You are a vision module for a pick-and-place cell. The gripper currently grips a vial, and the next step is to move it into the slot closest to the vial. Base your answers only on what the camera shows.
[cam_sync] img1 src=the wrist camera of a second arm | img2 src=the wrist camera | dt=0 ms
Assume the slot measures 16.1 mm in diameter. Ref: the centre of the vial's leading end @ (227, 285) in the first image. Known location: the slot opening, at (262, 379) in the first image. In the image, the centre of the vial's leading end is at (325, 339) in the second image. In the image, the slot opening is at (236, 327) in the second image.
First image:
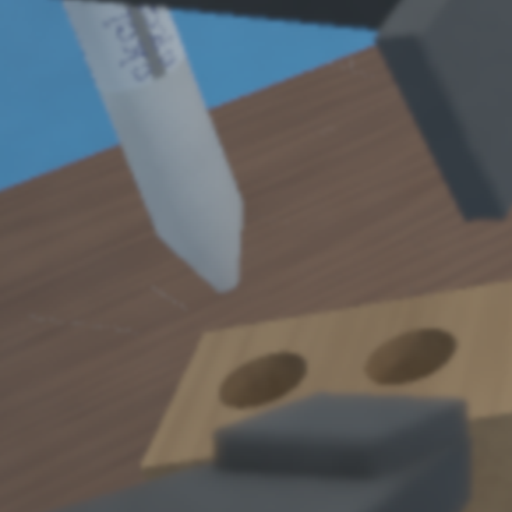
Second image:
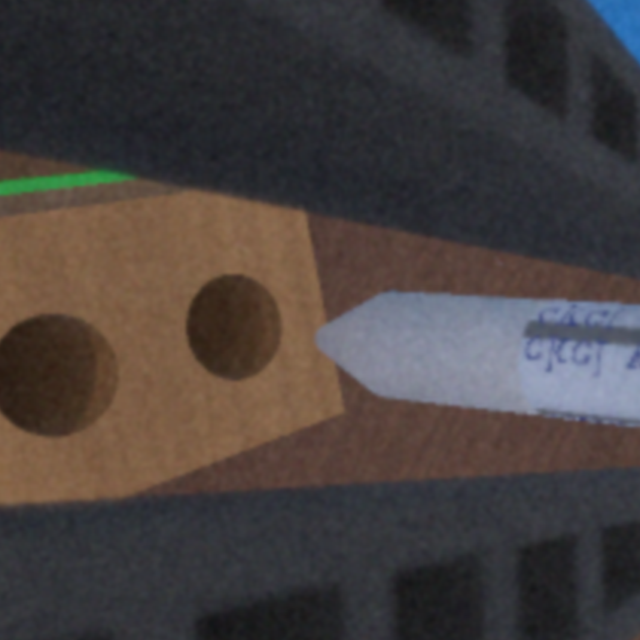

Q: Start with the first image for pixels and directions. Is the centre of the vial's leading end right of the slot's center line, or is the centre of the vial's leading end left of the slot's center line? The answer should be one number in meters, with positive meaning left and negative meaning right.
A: -0.0003

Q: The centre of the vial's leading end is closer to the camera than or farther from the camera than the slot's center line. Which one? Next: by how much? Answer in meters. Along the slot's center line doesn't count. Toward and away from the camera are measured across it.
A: 0.0005 m farther

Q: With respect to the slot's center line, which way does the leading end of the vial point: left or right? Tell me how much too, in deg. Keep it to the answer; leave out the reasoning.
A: 0°
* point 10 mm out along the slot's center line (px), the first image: (243, 331)
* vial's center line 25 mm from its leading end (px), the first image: (175, 155)
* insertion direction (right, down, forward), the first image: [0.30, 0.87, 0.39]
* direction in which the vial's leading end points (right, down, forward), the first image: [0.30, 0.87, 0.39]
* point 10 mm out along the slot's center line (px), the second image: (282, 331)
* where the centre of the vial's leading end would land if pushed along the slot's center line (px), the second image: (236, 331)
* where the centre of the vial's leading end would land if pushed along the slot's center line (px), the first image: (264, 377)
